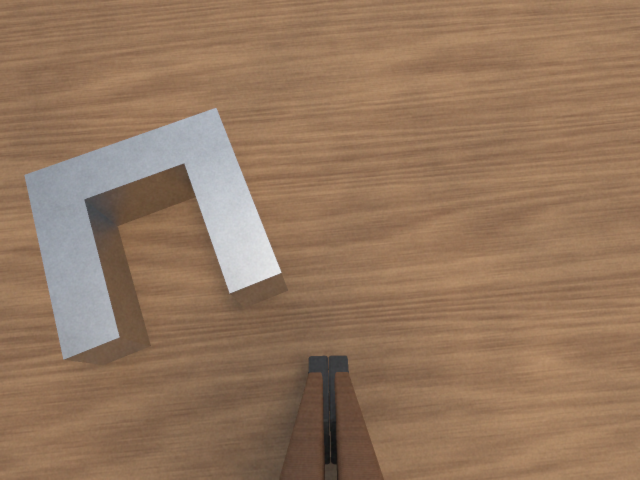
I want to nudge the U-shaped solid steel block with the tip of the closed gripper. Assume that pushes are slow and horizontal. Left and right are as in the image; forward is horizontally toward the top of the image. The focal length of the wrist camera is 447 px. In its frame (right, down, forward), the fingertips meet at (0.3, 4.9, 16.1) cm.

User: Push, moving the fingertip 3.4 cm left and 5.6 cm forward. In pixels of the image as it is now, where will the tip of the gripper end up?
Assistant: (244, 230)

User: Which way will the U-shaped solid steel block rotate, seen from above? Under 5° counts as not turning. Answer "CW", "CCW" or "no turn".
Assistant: CCW

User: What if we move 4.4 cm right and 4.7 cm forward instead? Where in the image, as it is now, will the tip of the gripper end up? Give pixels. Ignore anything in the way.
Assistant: (438, 251)
